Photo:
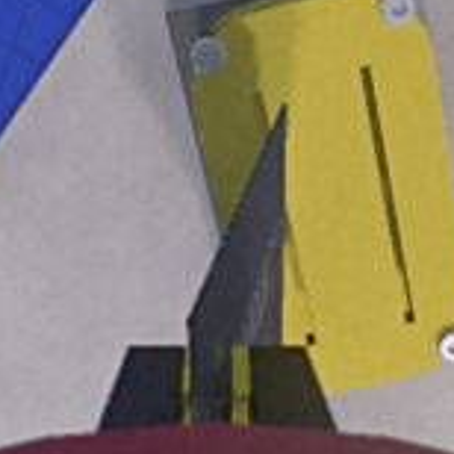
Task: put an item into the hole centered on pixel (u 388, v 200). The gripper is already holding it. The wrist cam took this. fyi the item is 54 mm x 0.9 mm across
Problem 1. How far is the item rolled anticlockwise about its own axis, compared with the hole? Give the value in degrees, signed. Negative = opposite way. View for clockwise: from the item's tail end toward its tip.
-13
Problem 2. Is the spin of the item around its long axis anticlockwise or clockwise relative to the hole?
Clockwise
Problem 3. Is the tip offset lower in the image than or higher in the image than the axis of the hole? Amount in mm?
5.5 mm lower
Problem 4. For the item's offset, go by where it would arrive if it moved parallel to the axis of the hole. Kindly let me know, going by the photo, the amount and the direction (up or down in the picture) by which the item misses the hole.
Down, 5.5 mm
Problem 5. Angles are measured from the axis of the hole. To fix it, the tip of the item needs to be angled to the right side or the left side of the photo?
It needs to be angled to the left side.
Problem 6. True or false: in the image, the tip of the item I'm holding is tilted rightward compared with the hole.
True
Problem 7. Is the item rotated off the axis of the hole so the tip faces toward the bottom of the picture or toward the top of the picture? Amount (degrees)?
11° up
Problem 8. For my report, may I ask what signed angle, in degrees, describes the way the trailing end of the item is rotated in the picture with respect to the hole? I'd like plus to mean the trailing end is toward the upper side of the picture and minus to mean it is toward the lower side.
-11°
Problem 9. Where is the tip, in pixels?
(282, 232)
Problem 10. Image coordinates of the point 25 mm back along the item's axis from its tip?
(263, 288)
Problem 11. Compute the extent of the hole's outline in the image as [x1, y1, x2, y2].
[359, 65, 415, 323]
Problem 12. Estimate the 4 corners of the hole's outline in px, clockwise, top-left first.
(359, 68), (370, 65), (415, 321), (405, 323)
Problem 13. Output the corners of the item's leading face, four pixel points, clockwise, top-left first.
(282, 109), (287, 109), (283, 340), (278, 340)
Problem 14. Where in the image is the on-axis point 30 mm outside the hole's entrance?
(414, 235)
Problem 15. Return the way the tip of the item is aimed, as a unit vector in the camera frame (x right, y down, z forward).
[0.20, -0.54, 0.82]
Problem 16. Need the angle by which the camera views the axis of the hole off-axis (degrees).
15
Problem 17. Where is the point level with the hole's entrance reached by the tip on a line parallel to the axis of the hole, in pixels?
(281, 226)
